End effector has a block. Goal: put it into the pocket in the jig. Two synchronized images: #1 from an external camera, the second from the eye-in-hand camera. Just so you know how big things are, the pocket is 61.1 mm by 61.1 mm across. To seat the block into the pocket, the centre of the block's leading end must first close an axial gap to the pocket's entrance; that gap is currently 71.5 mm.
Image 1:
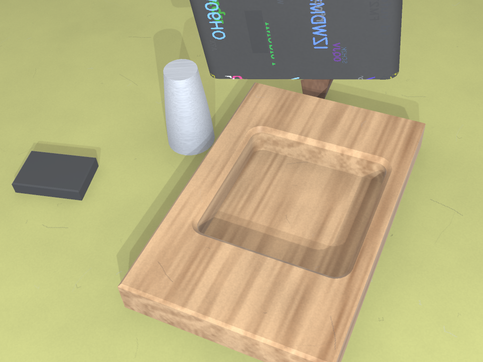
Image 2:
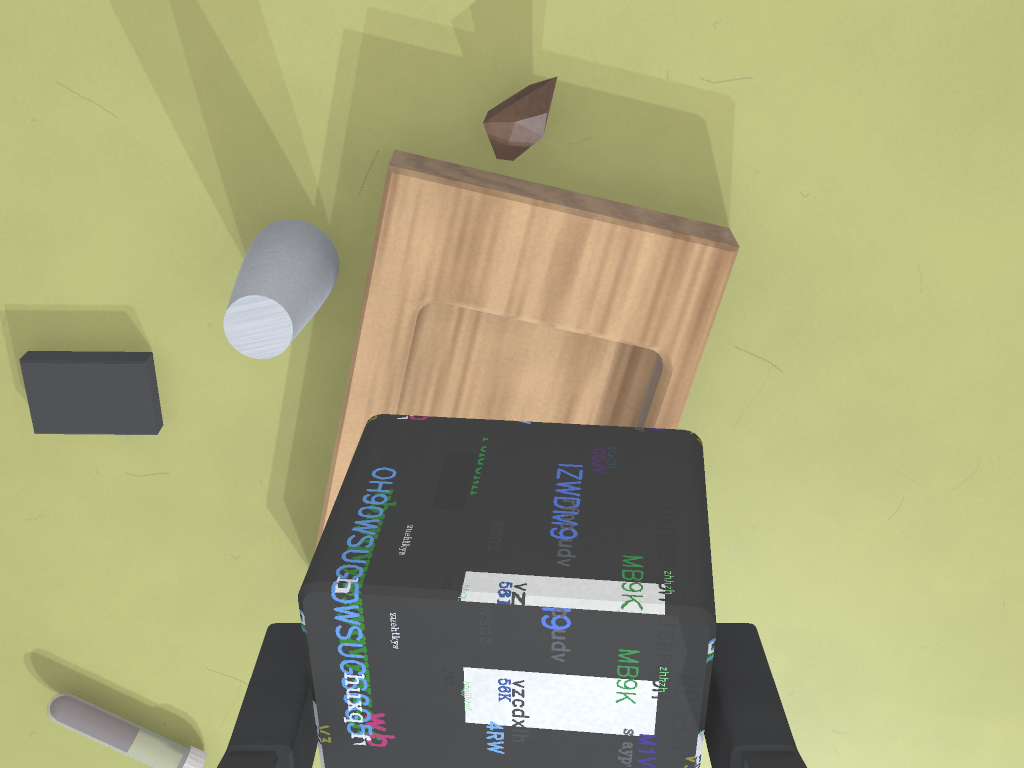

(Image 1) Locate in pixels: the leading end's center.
(311, 20)

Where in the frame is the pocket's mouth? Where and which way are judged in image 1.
(294, 193)

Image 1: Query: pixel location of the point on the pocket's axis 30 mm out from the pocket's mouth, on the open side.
(294, 140)

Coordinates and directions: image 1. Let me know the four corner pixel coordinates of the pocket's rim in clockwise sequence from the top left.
(255, 126), (389, 162), (343, 277), (192, 227)

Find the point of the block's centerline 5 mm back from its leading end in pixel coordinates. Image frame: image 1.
(309, 7)

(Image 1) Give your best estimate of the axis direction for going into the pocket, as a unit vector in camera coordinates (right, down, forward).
[0.06, 0.67, 0.74]

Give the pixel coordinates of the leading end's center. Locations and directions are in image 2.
(531, 551)

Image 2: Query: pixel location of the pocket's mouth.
(516, 438)

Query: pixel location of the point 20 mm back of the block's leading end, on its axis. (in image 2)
(521, 626)

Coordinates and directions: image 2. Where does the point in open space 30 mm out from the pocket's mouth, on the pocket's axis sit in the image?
(515, 502)

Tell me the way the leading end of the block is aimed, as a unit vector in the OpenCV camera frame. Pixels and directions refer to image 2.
[0.10, -0.51, 0.85]

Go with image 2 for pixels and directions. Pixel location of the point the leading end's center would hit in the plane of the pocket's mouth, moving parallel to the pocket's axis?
(529, 383)

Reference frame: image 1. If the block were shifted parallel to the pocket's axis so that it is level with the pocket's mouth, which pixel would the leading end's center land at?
(306, 167)

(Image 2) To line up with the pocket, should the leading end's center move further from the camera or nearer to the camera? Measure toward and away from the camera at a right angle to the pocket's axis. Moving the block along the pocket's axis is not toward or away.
Further

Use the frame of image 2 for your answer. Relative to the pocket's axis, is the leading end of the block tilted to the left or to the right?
Right

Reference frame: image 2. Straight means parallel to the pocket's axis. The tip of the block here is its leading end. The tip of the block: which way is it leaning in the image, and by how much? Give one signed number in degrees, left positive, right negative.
-5.5°

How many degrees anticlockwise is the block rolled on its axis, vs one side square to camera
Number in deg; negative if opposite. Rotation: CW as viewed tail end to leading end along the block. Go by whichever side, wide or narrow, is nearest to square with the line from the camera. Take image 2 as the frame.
5.9

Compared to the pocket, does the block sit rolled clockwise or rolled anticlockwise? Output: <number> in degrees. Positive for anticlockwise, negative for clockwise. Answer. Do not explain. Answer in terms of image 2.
13.3

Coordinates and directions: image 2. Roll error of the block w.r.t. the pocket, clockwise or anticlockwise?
Anticlockwise

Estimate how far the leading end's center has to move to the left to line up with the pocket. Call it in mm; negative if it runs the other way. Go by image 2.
3.2

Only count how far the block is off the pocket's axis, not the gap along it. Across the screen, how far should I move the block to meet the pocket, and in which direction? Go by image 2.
3.2 mm to the left

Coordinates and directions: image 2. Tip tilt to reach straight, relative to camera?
5.1° away from the camera.
